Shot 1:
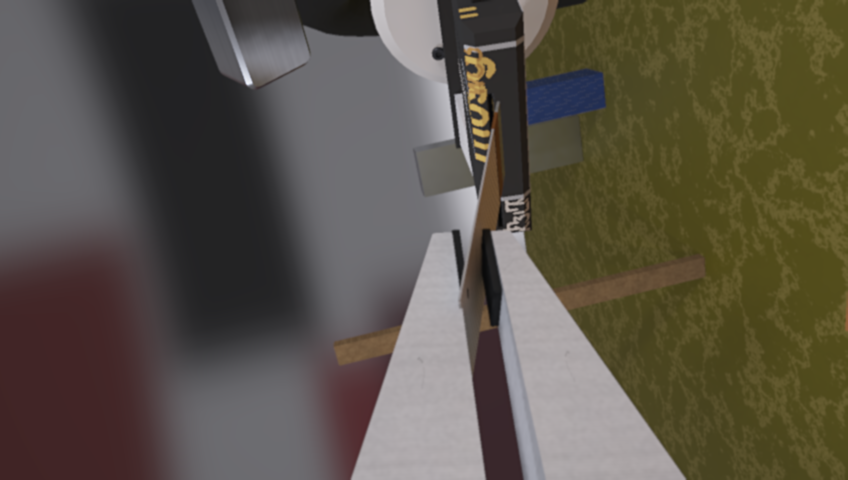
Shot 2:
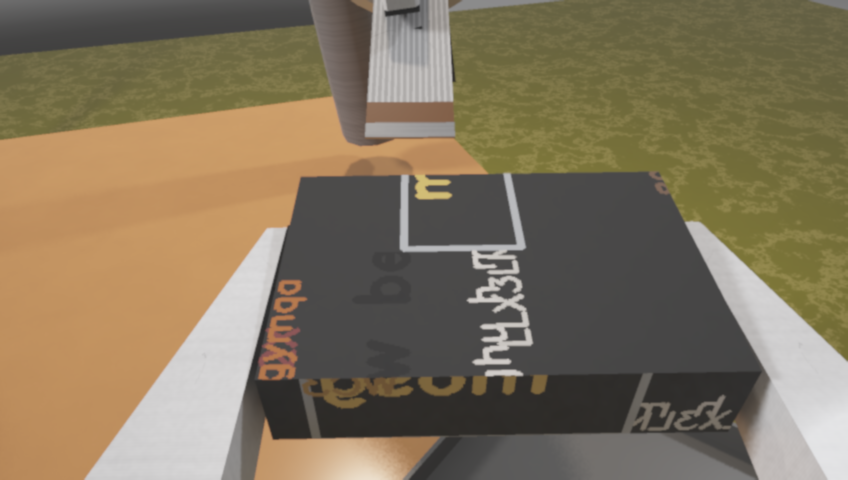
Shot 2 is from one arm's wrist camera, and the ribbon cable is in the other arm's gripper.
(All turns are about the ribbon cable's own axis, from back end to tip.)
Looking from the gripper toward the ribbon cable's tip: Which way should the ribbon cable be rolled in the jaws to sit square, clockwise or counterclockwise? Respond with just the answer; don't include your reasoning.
Clockwise
